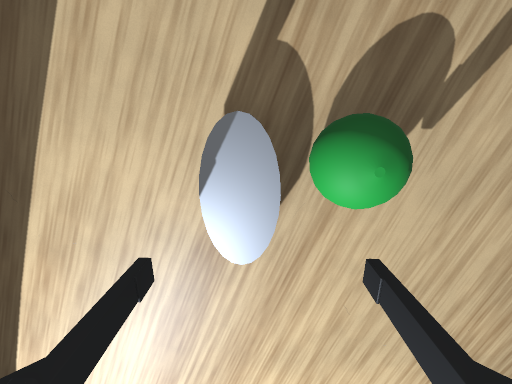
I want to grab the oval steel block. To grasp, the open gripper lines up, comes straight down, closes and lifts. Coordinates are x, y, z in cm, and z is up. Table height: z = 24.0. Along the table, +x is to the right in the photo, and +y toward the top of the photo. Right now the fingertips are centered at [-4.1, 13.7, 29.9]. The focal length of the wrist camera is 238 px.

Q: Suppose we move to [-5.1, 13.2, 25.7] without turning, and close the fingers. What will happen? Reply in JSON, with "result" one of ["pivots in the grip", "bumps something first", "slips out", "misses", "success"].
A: {"result": "slips out"}
